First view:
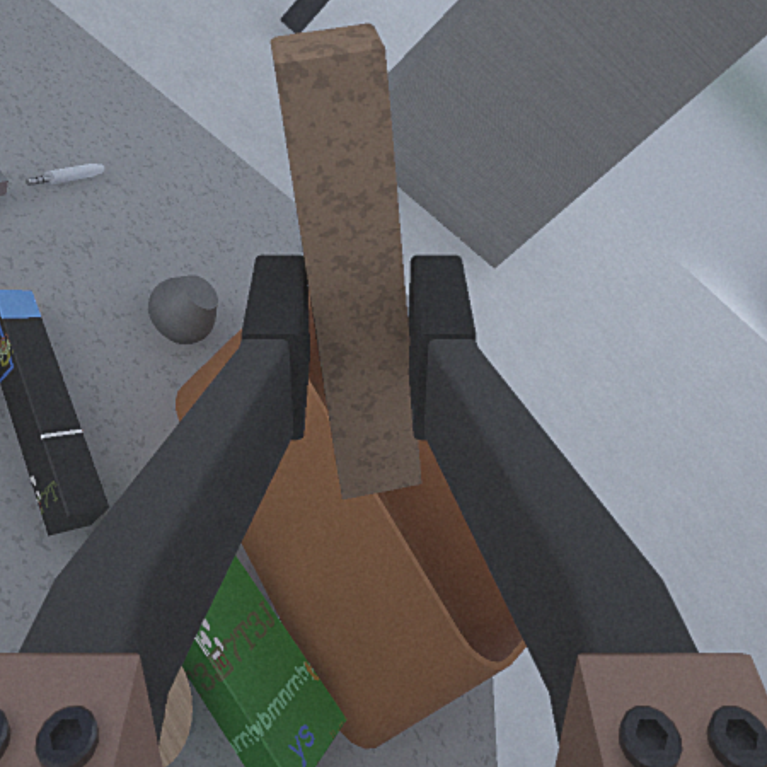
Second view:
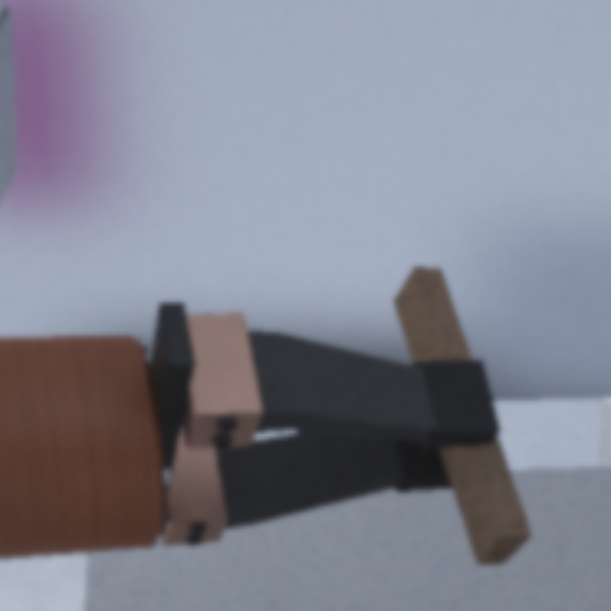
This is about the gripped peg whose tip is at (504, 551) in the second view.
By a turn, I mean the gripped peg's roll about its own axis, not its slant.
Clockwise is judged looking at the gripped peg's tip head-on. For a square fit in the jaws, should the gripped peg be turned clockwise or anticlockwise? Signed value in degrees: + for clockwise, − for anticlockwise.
-9
